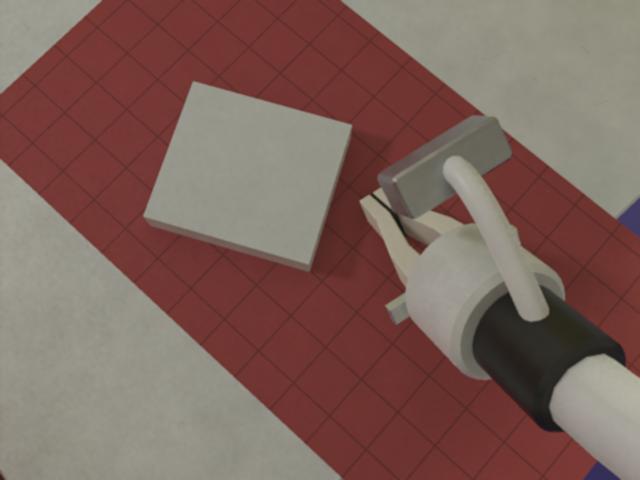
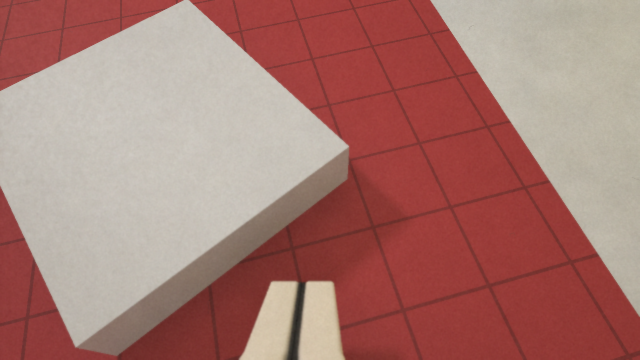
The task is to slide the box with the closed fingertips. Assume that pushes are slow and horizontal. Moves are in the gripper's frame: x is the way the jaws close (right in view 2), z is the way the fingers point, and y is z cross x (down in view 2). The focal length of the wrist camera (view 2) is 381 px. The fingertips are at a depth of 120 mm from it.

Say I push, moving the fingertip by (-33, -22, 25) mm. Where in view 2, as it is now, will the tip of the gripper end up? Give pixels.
(215, 212)

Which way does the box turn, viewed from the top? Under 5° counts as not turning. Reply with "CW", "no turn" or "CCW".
no turn

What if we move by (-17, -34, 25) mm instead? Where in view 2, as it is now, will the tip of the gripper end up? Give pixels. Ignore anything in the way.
(256, 182)
